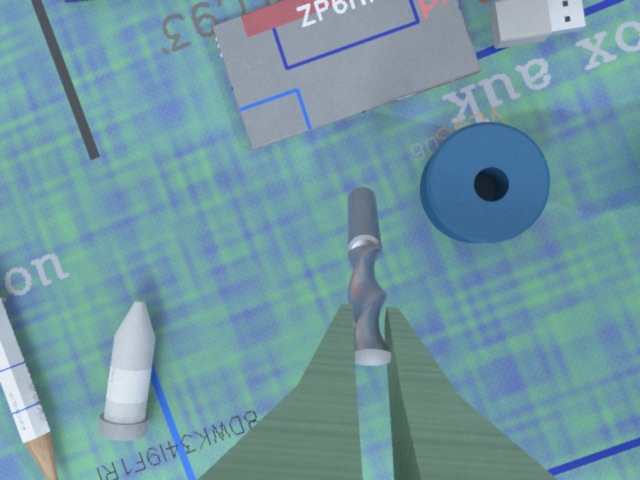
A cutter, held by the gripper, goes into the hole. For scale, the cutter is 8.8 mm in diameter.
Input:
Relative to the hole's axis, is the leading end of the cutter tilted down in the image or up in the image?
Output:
Up

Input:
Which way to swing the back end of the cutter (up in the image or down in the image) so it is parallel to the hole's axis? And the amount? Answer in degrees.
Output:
Up, 27 deg

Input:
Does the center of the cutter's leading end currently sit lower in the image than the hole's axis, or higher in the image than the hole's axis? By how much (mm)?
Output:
Lower, 4.8 mm

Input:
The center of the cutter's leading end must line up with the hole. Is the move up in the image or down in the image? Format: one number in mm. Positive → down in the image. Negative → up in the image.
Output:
-4.8

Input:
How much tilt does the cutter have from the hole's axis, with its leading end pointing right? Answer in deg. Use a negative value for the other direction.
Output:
-1

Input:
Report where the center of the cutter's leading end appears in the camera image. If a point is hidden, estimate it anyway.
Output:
(361, 199)

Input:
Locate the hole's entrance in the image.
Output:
(491, 184)

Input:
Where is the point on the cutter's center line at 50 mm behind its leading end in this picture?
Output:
(366, 281)

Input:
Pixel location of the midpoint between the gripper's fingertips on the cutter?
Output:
(368, 313)

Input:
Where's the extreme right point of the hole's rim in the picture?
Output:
(509, 184)

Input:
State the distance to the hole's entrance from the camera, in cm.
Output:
18.8 cm

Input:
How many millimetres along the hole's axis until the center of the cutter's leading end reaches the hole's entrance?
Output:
Can't tell exactly when looking along the axis: roughly 3 to 23 mm. A side view would help.

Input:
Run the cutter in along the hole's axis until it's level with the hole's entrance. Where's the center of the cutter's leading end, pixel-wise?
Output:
(361, 200)
